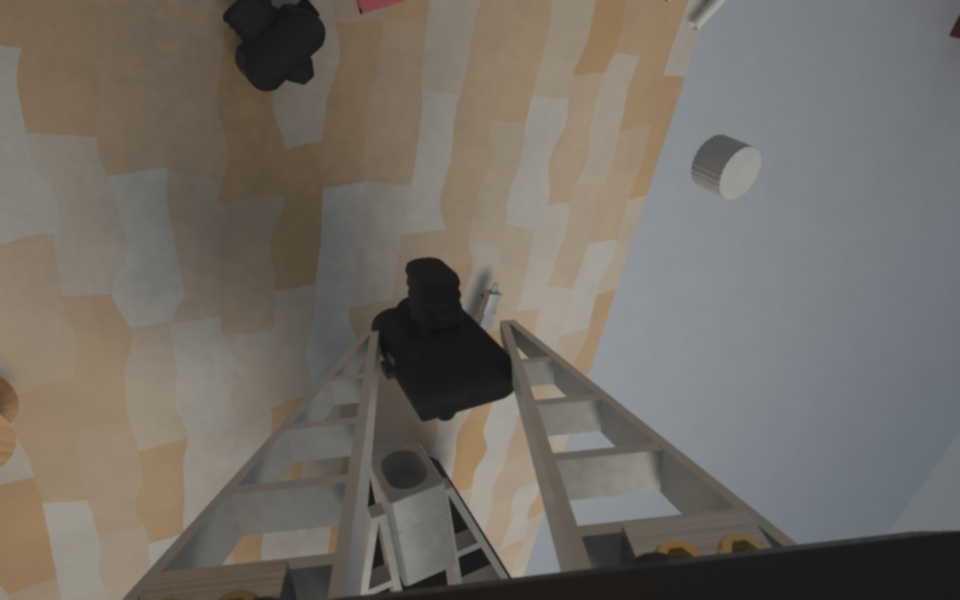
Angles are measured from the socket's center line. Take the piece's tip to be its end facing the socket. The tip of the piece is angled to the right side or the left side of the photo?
It is angled to the left side.
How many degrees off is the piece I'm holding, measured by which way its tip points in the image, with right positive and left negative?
-2°
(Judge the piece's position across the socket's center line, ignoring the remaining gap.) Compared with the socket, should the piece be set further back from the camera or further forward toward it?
Further forward
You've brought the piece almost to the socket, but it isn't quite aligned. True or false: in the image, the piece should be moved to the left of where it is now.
True
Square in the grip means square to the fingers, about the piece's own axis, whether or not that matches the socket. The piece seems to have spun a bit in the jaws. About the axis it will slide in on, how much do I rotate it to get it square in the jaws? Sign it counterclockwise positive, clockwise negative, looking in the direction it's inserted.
-18°
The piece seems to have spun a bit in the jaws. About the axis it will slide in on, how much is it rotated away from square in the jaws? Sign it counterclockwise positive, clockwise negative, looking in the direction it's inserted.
18°
